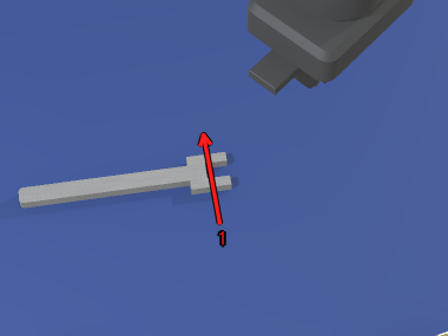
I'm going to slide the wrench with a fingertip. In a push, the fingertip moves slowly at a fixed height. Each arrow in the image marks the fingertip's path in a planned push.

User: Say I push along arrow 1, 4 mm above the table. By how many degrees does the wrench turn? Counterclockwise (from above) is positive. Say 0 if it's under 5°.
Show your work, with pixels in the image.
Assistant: The push goes from [219, 223] to [203, 134].
In the image, it goes mostly up.
The center of mass is at [134, 183].
The push's line passes right of the center of mass.
Pushing up, right of the center of mass, turns it counterclockwise.
Answer: 34
